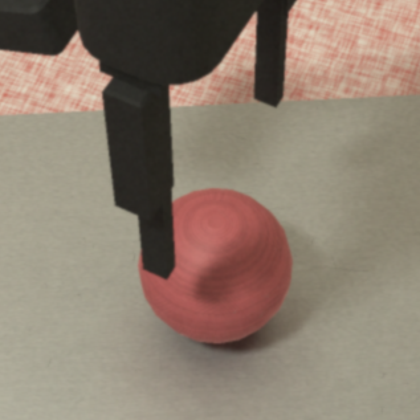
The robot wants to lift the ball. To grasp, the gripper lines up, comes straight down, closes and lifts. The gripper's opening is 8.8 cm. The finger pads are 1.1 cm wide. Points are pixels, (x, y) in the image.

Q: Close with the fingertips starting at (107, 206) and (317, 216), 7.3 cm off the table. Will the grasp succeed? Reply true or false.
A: false
